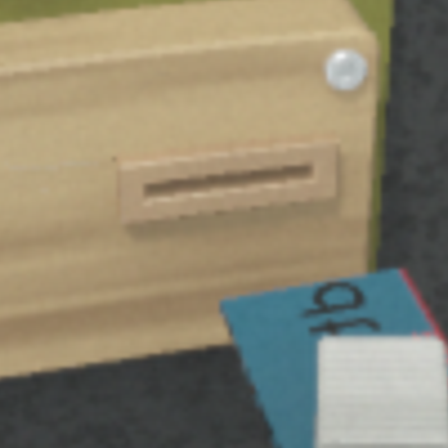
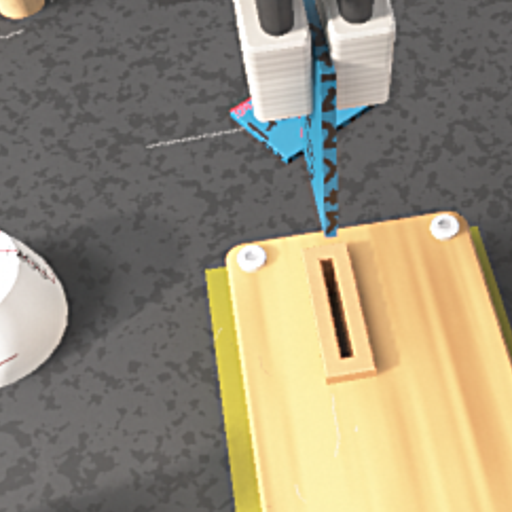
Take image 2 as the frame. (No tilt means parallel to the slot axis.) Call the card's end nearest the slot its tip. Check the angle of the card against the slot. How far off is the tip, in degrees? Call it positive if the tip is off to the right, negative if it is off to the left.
-3°
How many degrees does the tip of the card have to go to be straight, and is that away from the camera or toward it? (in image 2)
3°, away from the camera
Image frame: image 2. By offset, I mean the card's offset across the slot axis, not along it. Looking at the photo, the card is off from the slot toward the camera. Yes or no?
No
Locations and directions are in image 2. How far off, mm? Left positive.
1.3 mm
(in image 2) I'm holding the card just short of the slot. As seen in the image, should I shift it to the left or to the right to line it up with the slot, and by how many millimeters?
To the right, 1.3 mm
